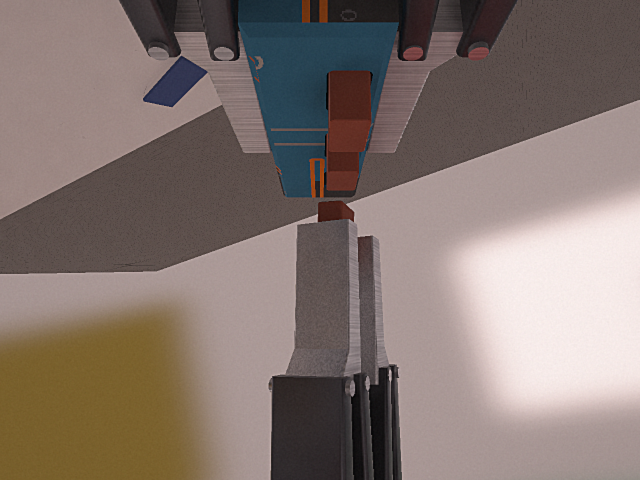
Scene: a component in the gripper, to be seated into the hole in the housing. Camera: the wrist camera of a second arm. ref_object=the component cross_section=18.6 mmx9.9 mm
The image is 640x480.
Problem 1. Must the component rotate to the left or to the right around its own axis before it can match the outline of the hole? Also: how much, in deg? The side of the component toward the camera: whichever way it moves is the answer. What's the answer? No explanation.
19.8° right
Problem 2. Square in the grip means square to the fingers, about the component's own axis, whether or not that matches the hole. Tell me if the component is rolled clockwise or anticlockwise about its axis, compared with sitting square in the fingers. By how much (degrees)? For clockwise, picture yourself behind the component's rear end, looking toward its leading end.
3.5° clockwise
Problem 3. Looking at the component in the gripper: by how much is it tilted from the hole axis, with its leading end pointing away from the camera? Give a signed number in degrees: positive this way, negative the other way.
-1.0
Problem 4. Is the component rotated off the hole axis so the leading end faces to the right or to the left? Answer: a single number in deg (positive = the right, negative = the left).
+1.6
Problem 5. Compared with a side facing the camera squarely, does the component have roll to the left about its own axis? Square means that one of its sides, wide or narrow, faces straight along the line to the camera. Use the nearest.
Yes
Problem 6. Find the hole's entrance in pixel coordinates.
(337, 179)
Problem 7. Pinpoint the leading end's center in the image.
(336, 207)
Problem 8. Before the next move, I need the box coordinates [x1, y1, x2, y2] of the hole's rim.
[323, 171, 353, 187]
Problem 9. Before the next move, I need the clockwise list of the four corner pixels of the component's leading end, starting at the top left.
(317, 201), (341, 200), (355, 212), (332, 213)
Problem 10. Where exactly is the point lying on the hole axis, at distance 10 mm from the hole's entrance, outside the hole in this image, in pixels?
(337, 203)
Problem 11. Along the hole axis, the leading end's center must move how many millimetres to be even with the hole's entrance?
12.0 mm
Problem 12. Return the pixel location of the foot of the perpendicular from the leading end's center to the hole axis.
(337, 208)
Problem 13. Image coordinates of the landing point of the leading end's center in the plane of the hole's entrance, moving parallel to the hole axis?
(336, 178)
